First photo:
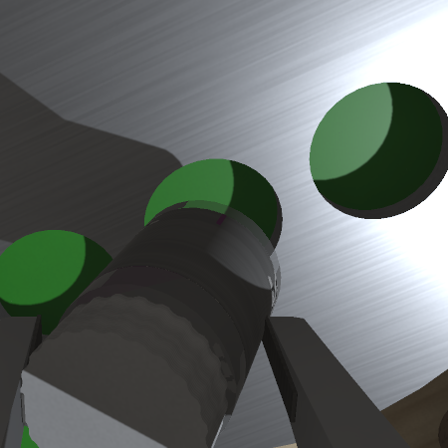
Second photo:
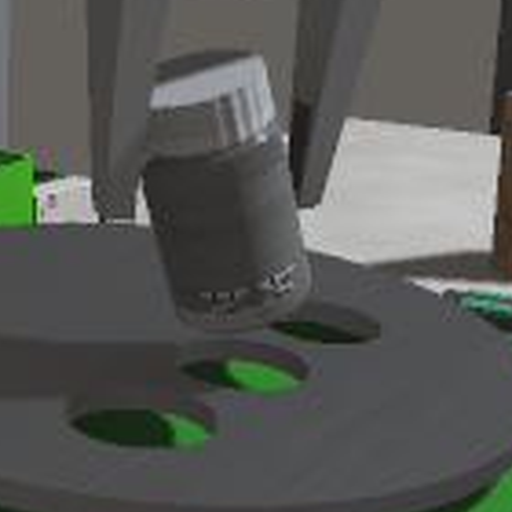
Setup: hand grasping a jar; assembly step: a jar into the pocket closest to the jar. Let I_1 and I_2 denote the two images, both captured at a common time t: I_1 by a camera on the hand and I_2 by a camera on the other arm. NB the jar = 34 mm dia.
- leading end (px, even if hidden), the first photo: (208, 266)
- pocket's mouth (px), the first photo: (213, 224)
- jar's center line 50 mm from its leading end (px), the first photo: (129, 389)
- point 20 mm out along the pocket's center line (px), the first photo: (224, 259)
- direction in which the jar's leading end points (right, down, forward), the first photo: [0.37, -0.30, 0.88]
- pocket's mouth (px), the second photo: (240, 362)
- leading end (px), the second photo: (244, 299)
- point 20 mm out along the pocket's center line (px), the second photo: (249, 287)
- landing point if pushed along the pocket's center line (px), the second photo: (235, 368)
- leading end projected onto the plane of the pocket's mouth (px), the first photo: (199, 234)
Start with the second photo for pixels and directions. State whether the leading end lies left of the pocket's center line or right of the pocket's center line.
left
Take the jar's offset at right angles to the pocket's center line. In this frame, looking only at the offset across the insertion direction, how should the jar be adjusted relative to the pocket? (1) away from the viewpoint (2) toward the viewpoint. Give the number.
1
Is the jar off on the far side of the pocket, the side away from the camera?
No
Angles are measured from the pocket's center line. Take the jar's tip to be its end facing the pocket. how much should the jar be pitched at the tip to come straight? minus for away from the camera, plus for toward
+13°
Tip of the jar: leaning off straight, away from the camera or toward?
Away
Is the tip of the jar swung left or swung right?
It's swung right.
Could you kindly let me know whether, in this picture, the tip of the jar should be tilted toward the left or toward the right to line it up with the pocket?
The tip should be tilted toward the left.
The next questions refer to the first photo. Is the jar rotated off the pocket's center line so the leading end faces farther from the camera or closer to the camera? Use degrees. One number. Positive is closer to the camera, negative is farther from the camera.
-7
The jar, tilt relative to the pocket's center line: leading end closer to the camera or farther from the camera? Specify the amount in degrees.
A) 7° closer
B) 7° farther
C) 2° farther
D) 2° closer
B
